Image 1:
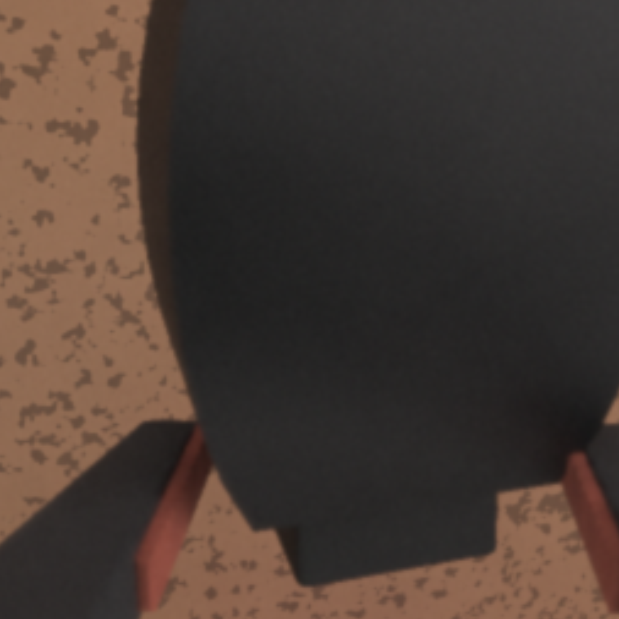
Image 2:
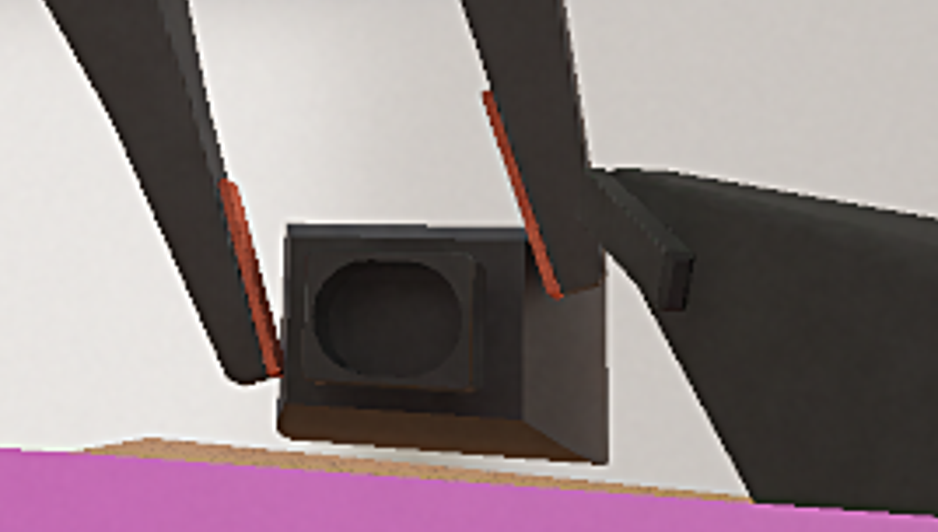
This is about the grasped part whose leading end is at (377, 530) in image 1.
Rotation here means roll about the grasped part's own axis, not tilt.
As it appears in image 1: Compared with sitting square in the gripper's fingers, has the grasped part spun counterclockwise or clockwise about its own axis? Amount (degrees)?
18° counterclockwise

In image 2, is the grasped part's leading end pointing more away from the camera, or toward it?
Toward
